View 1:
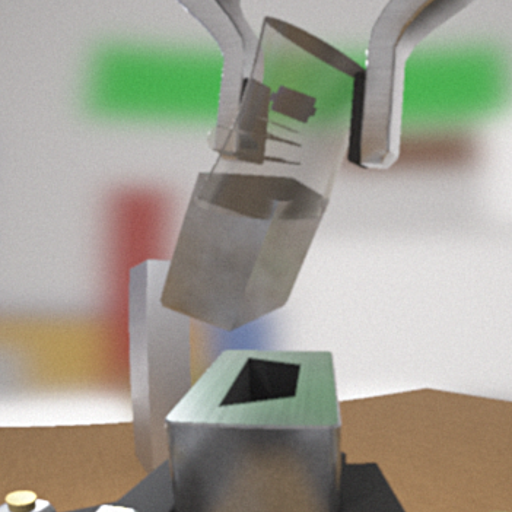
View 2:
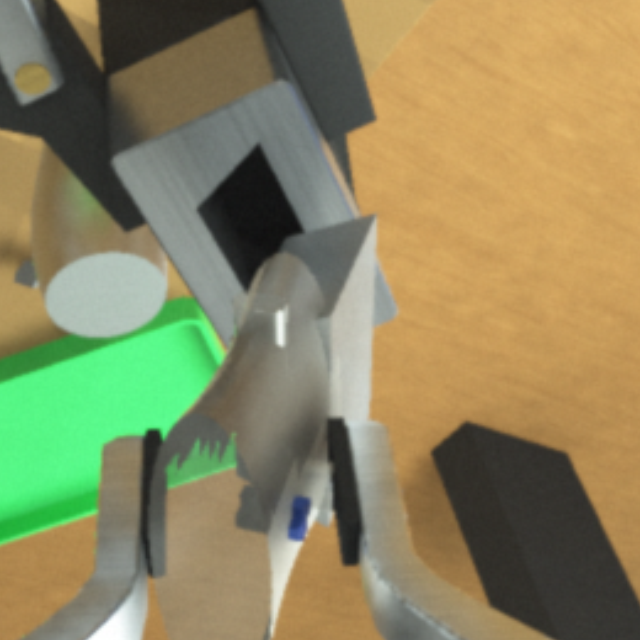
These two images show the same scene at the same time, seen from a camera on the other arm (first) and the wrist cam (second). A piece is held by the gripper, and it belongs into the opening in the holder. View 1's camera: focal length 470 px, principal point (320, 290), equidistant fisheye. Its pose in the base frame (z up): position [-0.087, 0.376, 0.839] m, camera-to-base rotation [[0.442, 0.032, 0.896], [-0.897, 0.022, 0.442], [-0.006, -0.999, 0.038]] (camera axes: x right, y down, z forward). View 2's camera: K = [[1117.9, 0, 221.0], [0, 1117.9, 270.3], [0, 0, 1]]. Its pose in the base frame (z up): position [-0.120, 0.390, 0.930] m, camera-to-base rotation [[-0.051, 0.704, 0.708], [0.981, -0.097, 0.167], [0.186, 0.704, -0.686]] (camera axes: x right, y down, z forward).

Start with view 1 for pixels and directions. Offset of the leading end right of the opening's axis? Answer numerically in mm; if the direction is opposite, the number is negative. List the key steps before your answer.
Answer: Leading end at (235, 303), opening at (266, 378)
Gap along the axis ≈ 13.0 mm
Pushed straight in, it lands at (238, 373)
Its miss has a component of 28.7 px left
Scale that way ≈ 5.51 px/mm
Offset = 28.7 / 5.51 = 5.2 mm
=> -5.2

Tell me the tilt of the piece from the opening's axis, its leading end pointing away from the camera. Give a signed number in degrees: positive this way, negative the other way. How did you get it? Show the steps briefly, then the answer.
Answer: If it were straight, the piece would be seen about 83° from end-on
It's seen about 65° from end-on
Its tail end leans 83 - 65 = 18° closer to the camera, so its leading end points farther from the camera
=> 18

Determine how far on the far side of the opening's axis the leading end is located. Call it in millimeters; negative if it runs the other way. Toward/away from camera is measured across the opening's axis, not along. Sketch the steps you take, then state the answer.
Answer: View 1: leading end at (235, 303), opening at (266, 378)
View 2: leading end at (332, 305), opening at (265, 245)
Let g be the gap along the axis, d the offset away from view 1's camera, and s the offset to the right in view 1
s ≈ -5.2 mm
In view 1 it looks 13.5 mm out along the axis: 0.96 g + 0.29 d + 0.01 s = 13.5
In view 2 it looks 9.5 mm out along the axis: 0.62 g + 0.74 d + 0.27 s = 9.5
Solving: g = 12.9 mm, d = 3.9 mm
=> 3.9

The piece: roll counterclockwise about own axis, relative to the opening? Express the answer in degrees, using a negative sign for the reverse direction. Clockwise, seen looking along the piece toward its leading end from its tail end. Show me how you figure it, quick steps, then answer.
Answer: Across its leading end, its midline runs from (213, 290) to (259, 317)
Matched to the opening, that would run from (209, 292) to (262, 314)
So it's rolled about 21° clockwise
=> -21

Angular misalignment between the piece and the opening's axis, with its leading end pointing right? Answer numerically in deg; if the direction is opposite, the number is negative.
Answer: -20

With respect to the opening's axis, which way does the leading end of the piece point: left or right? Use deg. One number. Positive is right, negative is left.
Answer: -20

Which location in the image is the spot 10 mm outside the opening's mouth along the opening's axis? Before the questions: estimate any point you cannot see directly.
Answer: (265, 322)

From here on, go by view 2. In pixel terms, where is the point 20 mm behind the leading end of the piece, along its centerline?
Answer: (287, 405)

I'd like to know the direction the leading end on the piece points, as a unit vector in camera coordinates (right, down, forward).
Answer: [0.33, -0.53, 0.78]

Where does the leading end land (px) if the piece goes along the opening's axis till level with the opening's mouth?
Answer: (312, 244)
